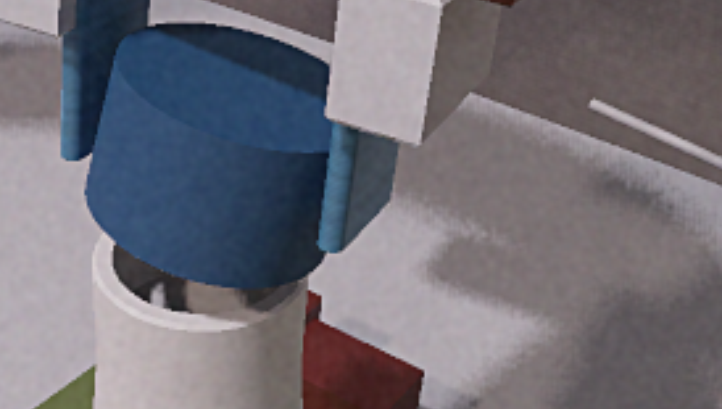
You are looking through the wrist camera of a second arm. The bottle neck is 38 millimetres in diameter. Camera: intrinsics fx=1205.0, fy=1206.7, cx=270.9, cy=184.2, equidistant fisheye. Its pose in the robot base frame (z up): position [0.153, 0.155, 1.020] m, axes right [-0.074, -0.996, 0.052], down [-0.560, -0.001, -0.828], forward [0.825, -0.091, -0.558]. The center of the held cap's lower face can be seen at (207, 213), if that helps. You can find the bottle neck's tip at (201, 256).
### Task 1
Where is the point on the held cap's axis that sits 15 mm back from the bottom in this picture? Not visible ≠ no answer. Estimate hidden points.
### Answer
(229, 137)

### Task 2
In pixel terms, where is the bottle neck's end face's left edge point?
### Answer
(96, 253)

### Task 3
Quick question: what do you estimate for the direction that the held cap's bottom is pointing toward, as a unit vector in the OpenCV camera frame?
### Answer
[-0.27, 0.83, 0.48]

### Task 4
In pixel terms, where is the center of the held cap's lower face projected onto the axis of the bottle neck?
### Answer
(201, 214)

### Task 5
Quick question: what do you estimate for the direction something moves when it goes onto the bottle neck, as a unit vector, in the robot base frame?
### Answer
[0.00, 0.00, -1.00]

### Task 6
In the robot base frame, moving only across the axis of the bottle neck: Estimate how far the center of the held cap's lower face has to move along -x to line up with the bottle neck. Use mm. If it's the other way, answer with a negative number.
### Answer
0

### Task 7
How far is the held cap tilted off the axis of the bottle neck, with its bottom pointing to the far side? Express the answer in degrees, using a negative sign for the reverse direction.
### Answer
-3.5

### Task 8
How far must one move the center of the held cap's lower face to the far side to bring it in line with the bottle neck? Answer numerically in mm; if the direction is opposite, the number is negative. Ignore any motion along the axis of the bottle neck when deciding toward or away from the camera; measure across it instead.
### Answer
-1

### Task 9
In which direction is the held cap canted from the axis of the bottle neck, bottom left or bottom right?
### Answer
Left

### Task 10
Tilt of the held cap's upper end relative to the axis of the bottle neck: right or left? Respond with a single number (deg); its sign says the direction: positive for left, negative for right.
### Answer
-12.7

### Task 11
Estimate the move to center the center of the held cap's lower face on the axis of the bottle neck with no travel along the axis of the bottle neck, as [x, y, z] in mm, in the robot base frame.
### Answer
[-0.5, 1.0, 0.0]

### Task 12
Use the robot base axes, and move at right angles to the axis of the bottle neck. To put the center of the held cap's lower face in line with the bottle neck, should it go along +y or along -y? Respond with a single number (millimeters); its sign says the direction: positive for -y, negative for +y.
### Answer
-1
